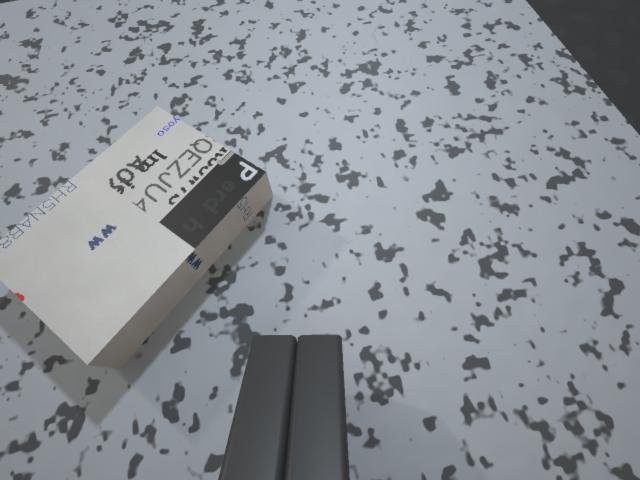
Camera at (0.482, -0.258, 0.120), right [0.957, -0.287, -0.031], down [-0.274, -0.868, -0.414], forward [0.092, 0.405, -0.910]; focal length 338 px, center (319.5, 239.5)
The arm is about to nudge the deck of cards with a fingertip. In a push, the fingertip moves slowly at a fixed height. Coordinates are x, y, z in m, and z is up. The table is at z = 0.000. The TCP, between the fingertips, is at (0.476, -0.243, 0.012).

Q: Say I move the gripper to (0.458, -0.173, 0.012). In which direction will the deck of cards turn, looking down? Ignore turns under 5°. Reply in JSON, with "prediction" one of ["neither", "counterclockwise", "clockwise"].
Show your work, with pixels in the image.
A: The push goes from (298, 349) to (207, 183).
In the image, it goes mostly up.
The center of mass is at (140, 223). Projected to the push's height, it's at (135, 218).
The push's line passes right of the center of mass.
Pushing up, right of the center of mass, turns it counterclockwise.
Answer: {"prediction": "counterclockwise"}

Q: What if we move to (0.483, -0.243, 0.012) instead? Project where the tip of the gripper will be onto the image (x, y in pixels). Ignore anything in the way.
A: (321, 342)
